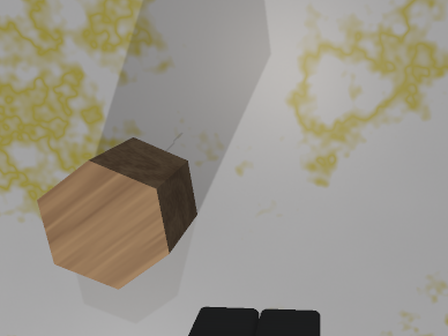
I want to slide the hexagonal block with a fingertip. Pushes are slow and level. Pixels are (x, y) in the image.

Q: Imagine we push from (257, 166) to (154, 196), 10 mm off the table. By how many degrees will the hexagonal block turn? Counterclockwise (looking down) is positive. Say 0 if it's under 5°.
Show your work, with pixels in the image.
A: In the image, it goes mostly left.
The center of mass is at (126, 208). Projected to the push's height, it's at (135, 200).
The push's line passes through the center of mass.
Pushing left, through the center of mass, slides it with almost no turn.
Answer: 0
